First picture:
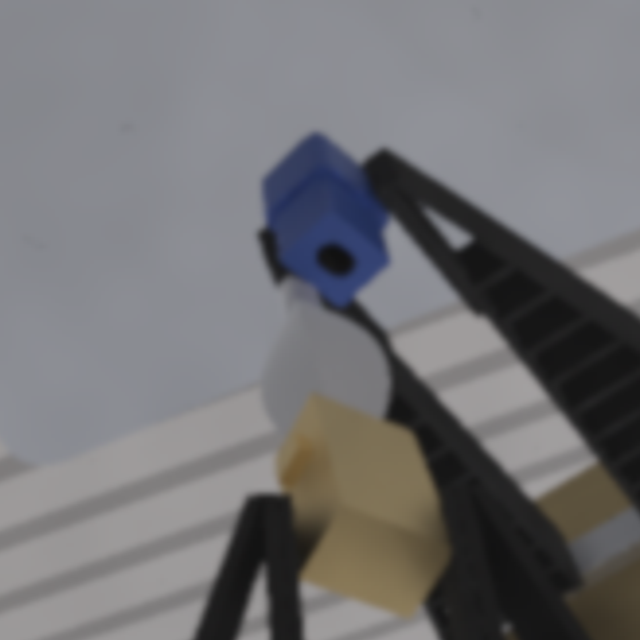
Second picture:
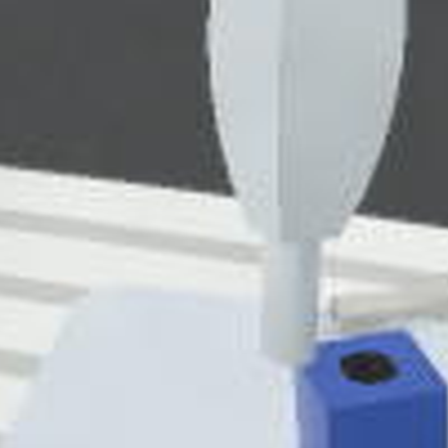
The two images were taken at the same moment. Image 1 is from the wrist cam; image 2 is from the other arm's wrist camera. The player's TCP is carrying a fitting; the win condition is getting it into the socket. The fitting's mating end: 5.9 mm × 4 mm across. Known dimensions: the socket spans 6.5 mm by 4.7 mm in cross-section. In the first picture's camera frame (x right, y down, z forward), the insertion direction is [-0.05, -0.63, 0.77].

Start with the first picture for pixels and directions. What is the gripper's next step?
Tilt the fitting's rear end 4° left and 9° farther from the camera, pivoting on its leading end. Twist it 16° clockwise, as seen from its rear end. Move the fitting 6 mm right and 3 mm closer to the camera. Then slide it straight in.

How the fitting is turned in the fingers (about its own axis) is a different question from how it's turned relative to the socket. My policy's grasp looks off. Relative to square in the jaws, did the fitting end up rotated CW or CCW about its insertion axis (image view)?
CW

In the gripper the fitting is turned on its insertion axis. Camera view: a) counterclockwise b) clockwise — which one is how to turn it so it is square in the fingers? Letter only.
a
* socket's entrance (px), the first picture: (336, 260)
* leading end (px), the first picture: (297, 292)
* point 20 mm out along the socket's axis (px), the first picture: (351, 336)
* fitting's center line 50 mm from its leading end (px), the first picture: (347, 461)
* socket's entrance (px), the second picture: (368, 367)
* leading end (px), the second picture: (286, 355)
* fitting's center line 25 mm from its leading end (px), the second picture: (303, 68)
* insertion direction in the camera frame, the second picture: [0.07, 0.86, 0.50]
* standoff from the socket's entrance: 2 mm
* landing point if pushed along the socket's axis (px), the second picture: (287, 374)
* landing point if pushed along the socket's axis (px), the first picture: (296, 286)

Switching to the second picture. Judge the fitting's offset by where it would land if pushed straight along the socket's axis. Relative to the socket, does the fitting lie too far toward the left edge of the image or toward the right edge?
It lies too far toward the left edge.

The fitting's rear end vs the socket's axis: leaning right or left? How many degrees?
right, 7°

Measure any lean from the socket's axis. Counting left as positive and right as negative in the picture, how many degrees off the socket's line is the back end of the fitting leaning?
-7°
